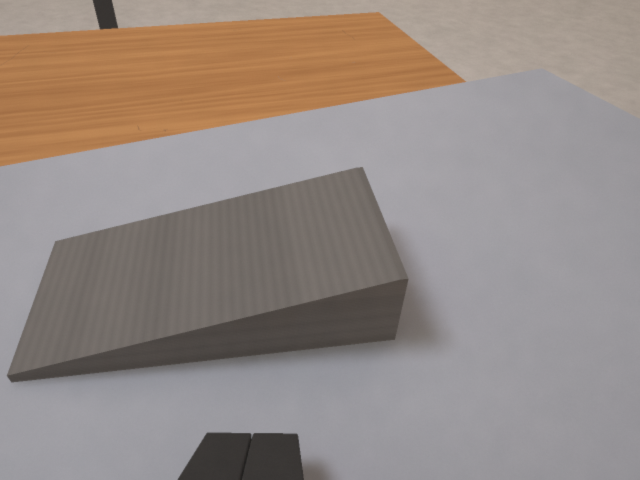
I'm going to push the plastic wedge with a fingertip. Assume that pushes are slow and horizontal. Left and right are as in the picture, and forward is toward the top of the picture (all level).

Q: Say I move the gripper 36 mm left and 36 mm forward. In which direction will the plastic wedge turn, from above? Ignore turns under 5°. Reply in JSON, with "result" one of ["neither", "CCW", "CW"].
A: {"result": "CW"}

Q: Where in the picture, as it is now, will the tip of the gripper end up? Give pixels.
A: (131, 327)
